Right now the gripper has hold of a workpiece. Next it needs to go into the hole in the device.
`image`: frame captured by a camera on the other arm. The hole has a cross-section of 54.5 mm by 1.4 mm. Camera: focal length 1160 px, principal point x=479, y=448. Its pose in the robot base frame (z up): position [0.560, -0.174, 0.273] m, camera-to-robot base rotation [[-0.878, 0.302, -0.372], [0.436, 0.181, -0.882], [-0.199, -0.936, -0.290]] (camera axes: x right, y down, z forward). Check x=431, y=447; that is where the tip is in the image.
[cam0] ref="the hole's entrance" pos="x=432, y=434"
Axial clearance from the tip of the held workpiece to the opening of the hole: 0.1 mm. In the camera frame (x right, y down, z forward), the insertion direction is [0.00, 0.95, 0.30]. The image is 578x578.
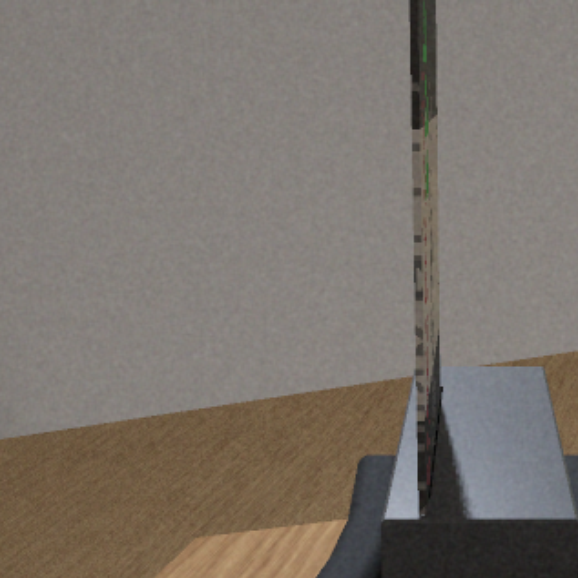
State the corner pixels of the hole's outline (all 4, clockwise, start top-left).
x=434, y=388, x=443, y=388, x=430, y=496, x=419, y=496
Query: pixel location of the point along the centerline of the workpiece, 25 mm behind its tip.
x=428, y=268
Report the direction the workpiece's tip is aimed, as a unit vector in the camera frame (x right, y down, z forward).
[0.00, 0.95, 0.30]
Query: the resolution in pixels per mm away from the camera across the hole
2.0
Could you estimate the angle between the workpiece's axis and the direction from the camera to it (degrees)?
72
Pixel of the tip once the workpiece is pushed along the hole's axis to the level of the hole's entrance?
x=431, y=448
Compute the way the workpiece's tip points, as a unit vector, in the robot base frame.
[0.17, -0.10, -0.98]
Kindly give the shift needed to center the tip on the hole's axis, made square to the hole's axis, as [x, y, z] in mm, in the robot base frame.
[-3.0, -6.0, 0.1]
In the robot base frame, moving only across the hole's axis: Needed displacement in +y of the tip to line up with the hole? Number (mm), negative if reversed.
-6
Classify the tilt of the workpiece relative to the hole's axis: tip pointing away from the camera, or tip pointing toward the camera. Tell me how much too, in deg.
0 degrees
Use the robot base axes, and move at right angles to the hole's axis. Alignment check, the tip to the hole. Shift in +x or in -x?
-x
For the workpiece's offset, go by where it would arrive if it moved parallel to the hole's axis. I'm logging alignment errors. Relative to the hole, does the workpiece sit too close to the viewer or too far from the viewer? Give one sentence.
It sits too close to the viewer.
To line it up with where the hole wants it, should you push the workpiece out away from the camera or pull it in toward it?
Push out
